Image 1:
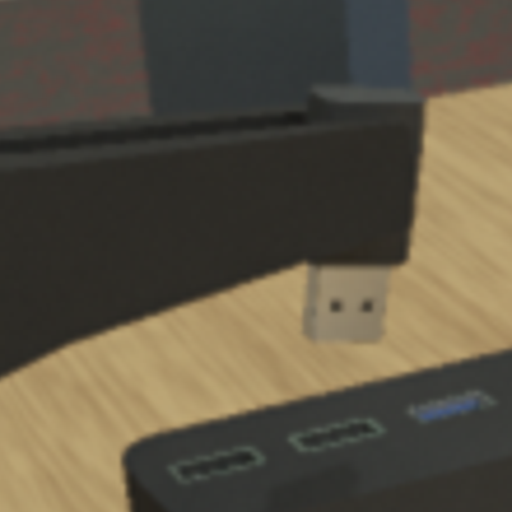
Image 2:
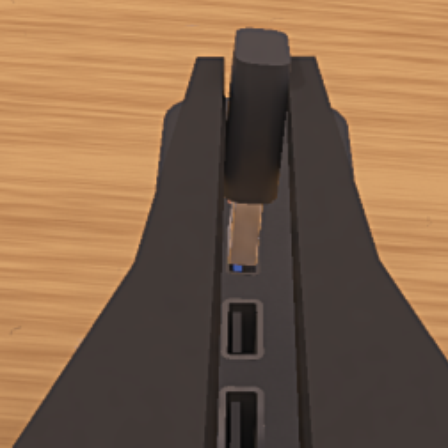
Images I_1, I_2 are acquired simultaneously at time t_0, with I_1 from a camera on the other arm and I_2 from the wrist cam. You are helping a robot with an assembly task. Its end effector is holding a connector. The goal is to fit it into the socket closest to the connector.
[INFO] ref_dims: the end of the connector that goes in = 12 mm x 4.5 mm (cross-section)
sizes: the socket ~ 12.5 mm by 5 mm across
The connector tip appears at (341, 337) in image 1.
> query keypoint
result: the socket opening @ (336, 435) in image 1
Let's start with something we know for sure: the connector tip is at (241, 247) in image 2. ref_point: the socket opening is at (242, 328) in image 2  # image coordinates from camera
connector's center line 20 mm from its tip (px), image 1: (356, 203)
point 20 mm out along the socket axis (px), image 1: (326, 309)
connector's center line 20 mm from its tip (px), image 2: (253, 135)
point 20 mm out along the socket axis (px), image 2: (248, 232)
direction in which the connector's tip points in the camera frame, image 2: [-0.10, 0.96, 0.27]
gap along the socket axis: 14.9 mm
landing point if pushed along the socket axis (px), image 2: (237, 317)
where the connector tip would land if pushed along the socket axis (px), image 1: (348, 429)
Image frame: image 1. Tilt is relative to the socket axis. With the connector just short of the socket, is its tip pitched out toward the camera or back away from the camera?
Out toward the camera
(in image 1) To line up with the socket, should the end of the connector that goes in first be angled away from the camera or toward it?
away
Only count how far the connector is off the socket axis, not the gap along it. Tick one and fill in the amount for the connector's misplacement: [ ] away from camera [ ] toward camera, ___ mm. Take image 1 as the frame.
Away from camera, 1.7 mm
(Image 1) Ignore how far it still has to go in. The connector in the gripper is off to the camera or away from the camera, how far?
Away from the camera, 1.7 mm.
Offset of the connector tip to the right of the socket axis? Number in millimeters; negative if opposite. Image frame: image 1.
2.0
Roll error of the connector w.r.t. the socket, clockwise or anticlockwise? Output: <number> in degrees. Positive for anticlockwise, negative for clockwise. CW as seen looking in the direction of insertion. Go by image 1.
0
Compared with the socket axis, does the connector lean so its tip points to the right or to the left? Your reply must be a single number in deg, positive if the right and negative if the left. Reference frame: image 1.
-11
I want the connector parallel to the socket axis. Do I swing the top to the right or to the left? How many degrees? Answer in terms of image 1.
11° left
